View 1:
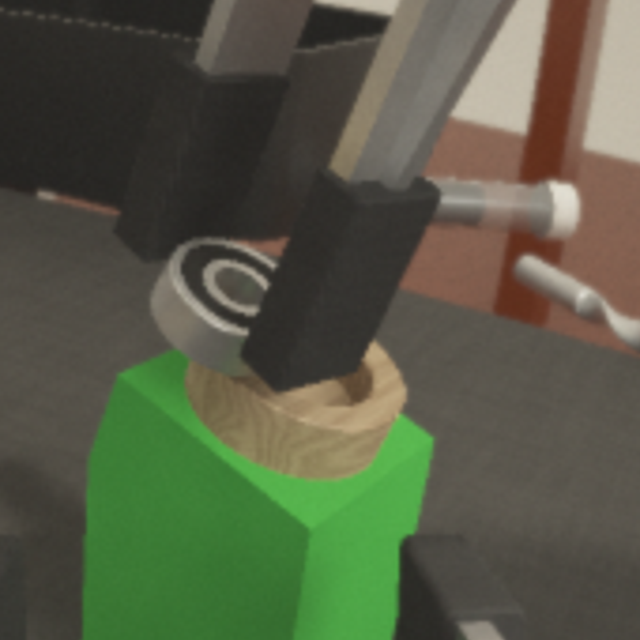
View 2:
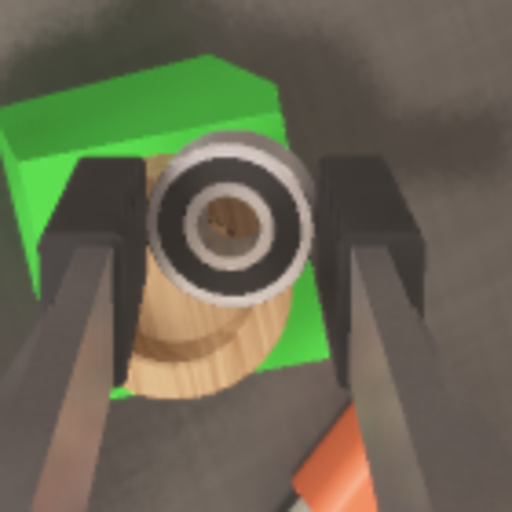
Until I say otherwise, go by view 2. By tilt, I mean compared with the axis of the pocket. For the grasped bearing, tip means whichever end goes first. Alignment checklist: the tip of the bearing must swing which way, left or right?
left
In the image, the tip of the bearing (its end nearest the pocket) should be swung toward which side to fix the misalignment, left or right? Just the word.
left
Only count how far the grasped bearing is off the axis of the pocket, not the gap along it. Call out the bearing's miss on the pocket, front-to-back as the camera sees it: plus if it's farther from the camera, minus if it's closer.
-13.1 mm
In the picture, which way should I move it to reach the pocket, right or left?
left
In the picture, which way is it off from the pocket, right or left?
right
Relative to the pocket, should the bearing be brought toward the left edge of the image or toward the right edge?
It should be brought toward the left edge.
